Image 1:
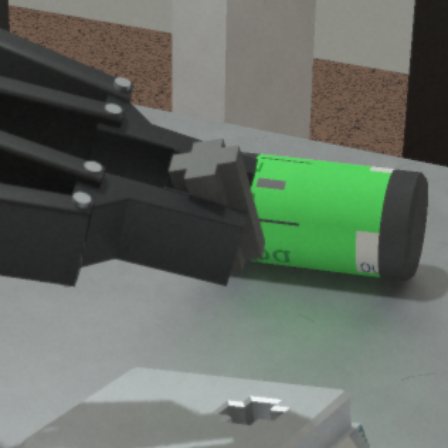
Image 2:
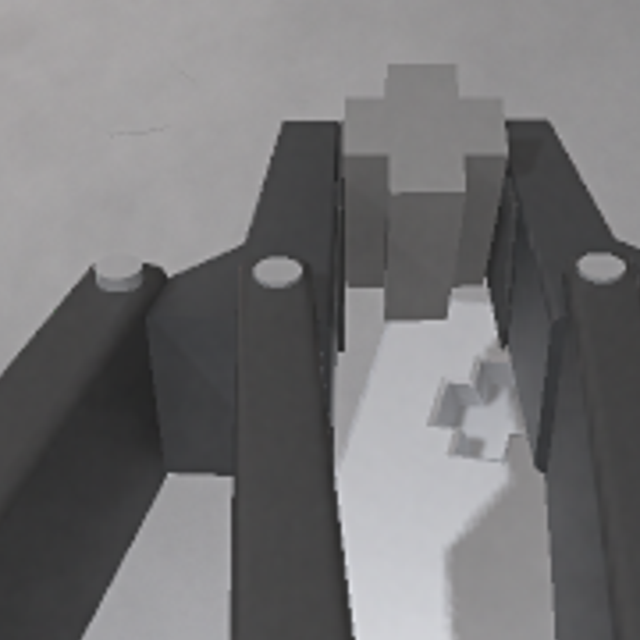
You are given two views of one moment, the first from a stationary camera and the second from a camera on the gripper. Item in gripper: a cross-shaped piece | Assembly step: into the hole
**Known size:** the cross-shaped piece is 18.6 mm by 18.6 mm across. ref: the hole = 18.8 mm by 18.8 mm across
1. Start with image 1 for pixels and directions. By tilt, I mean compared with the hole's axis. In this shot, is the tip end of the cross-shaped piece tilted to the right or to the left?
It's tilted to the right.
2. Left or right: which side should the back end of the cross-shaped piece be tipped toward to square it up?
Right
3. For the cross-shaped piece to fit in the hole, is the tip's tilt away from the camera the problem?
Yes
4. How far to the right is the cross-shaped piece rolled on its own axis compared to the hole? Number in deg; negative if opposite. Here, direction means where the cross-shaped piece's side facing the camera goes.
18
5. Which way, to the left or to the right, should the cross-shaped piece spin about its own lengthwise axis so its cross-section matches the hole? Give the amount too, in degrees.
Left, 18 degrees
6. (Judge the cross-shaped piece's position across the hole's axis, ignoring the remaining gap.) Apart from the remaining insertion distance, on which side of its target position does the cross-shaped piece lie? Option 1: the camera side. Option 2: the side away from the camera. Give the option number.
2
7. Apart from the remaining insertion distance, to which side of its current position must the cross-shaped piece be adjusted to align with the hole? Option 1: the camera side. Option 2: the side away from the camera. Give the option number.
1
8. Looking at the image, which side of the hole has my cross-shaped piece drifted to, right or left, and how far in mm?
Left, 1 mm
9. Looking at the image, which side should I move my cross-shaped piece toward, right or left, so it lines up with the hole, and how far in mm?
Right, 1 mm
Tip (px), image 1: (232, 254)
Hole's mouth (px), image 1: (250, 410)
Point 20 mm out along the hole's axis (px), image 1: (245, 346)
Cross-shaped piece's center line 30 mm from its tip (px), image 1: (204, 161)
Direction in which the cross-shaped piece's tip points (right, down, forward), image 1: [0.21, 0.70, 0.68]
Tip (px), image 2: (413, 261)
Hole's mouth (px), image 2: (490, 406)
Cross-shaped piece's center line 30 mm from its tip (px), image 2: (424, 130)
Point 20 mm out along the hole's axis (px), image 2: (464, 349)
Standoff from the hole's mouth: 47 mm
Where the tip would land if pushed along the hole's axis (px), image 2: (486, 415)
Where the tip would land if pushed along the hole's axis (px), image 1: (245, 409)
